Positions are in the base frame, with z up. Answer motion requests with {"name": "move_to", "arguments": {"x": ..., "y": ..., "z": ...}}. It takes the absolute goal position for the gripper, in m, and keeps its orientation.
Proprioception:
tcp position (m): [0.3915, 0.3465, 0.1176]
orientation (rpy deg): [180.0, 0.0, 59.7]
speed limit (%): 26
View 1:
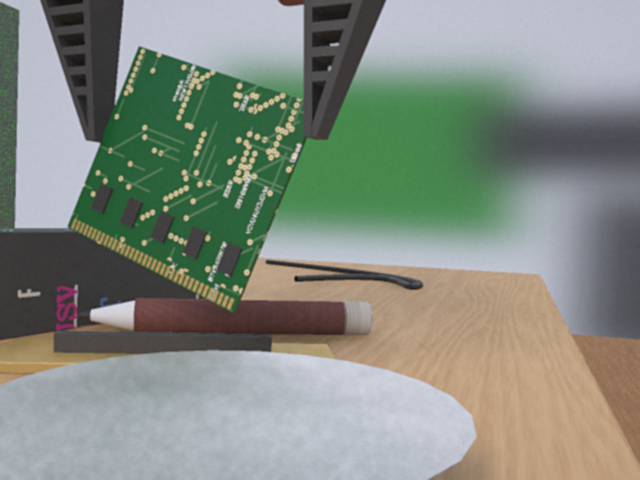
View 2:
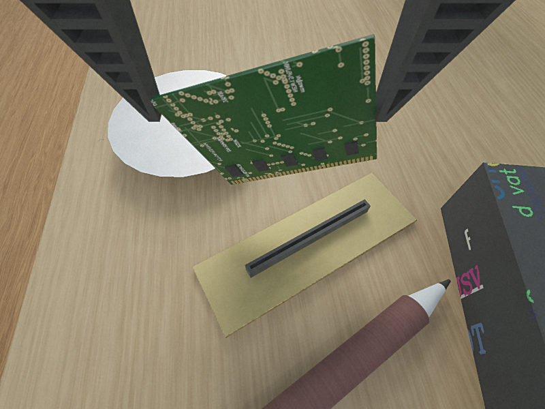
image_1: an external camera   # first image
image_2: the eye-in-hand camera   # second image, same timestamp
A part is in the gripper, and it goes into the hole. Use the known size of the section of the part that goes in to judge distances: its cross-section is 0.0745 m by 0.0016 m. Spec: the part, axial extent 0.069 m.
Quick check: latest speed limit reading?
26%

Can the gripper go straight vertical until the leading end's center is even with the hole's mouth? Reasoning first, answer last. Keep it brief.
Now at [0.3915, 0.3465, 0.1176]
Move by [0.0000, 0.0000, -0.0265]
x: 0.3915 + 0.0000 = 0.3915
y: 0.3465 + 0.0000 = 0.3465
z: 0.1176 - 0.0265 = 0.0911
So: {"name": "move_to", "arguments": {"x": 0.3915, "y": 0.3465, "z": 0.0911}}
